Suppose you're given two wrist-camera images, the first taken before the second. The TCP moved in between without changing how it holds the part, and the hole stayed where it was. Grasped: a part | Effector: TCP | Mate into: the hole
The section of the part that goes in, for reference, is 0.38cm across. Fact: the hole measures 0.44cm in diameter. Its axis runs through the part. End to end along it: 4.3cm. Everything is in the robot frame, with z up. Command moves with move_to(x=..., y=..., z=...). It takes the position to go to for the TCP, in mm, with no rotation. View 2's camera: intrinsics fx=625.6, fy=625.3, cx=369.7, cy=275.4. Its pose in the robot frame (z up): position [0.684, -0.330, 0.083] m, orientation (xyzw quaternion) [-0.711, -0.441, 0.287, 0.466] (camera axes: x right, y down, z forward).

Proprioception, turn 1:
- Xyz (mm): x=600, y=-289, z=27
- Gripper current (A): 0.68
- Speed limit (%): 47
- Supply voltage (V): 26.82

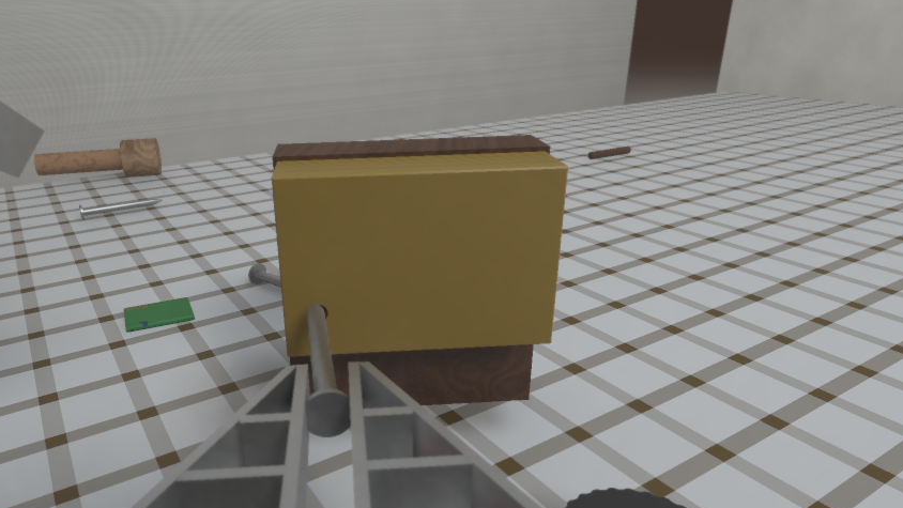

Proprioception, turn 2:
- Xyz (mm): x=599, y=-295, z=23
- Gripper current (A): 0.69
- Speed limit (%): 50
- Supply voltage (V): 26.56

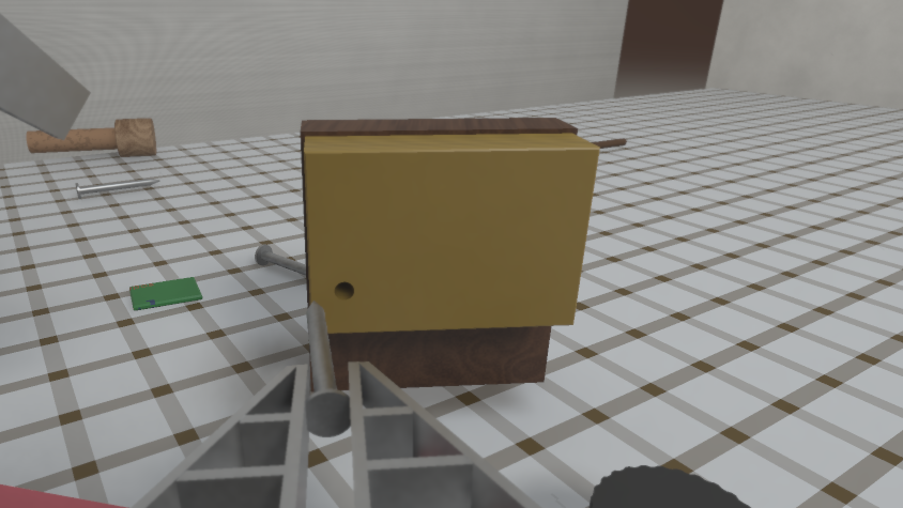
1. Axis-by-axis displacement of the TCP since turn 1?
x=-1, y=-6, z=-4
